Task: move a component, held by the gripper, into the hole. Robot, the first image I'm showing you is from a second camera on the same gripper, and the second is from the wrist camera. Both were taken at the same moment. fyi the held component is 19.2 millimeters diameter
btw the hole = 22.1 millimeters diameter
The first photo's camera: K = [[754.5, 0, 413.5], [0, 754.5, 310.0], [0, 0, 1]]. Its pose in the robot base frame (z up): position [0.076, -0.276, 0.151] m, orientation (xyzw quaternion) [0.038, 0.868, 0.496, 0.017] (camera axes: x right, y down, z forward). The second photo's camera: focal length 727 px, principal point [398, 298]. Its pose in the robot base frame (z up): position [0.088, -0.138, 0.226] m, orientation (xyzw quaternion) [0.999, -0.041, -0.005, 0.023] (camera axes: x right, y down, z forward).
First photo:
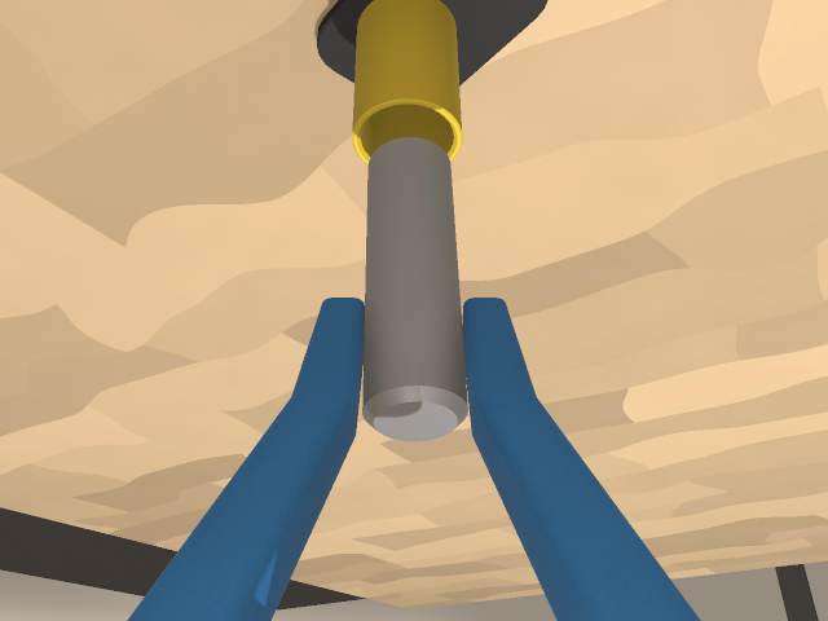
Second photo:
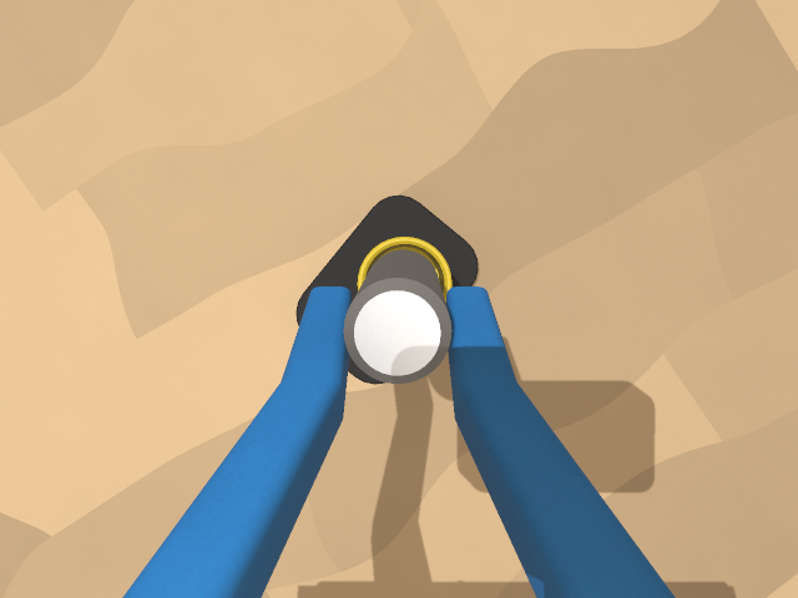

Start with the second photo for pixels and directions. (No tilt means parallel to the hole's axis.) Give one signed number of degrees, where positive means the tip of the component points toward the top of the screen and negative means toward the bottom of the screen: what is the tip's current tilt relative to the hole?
6
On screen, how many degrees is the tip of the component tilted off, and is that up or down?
6°, up
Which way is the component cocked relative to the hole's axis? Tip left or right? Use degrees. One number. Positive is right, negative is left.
1
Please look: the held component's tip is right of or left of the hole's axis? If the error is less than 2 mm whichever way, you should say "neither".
neither
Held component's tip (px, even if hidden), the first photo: [409, 163]
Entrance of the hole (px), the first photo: [407, 141]
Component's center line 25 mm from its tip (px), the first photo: [411, 244]
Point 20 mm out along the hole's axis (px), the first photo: [407, 208]
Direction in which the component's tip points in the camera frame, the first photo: [-0.02, -0.81, 0.59]
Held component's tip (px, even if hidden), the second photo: [402, 285]
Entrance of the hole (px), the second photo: [404, 284]
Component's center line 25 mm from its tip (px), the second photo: [401, 298]
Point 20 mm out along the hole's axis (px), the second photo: [404, 286]
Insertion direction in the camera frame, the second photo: [0.01, -0.05, 1.00]
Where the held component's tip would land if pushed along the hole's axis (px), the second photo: [403, 284]
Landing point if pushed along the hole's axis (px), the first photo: [409, 140]
